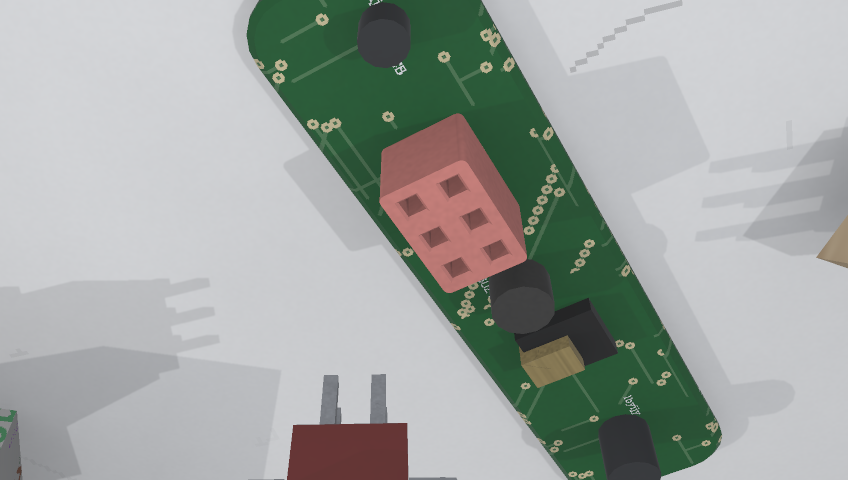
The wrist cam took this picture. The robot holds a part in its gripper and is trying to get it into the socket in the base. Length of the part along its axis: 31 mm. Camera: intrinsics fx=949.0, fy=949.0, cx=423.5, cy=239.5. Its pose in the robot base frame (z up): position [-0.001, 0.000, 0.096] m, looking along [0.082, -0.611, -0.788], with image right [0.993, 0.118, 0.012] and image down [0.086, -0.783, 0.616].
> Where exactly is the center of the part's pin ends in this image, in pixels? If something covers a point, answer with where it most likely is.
(357, 412)

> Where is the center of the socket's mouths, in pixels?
(455, 230)

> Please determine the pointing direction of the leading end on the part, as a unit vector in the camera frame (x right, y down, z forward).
[-0.02, -0.61, 0.79]

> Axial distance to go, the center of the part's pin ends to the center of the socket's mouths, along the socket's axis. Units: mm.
12.4 mm

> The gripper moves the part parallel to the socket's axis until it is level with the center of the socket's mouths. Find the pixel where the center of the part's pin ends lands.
(361, 333)

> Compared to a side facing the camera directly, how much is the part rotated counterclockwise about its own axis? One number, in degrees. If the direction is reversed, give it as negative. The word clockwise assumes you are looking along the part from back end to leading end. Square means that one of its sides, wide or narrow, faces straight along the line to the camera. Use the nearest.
4.4

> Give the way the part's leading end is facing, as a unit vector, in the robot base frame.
[-0.01, -0.01, -1.00]

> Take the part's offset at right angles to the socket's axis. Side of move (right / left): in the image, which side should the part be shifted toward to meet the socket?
Right

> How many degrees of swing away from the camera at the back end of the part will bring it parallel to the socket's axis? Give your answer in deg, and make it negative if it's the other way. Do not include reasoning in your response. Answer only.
0.6

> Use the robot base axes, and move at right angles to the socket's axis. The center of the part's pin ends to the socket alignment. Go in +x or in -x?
+x

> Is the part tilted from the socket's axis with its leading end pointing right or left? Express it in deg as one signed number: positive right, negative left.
-0.5

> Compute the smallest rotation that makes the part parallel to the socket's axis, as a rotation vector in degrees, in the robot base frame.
[1, 0, 0]

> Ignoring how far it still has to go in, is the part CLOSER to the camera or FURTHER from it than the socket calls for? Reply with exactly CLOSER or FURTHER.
FURTHER

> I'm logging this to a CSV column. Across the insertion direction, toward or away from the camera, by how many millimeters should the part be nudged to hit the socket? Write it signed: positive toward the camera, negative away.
15.8

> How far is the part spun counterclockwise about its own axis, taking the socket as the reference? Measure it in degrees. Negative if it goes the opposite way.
-29.4

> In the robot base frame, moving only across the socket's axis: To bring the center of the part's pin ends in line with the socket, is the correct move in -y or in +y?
+y

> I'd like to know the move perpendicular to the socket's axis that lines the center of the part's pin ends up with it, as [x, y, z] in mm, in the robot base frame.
[9.0, 16.8, 0.0]
